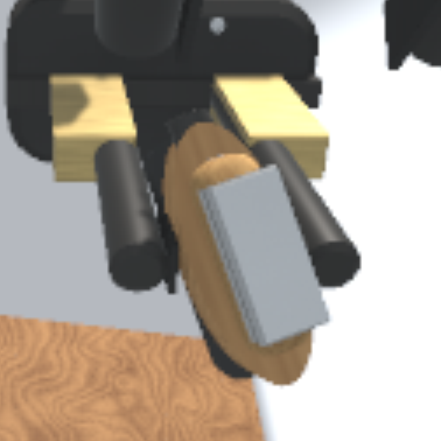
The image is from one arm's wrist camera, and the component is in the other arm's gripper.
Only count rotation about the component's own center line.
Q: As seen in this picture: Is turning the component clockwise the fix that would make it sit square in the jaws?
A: Yes
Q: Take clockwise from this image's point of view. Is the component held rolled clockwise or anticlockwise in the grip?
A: Anticlockwise
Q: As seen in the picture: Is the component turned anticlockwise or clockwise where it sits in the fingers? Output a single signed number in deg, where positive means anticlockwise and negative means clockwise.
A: 19
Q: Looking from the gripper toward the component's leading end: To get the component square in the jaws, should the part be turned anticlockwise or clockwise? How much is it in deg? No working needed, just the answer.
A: Anticlockwise, 19 degrees
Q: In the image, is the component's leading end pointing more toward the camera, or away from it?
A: Toward
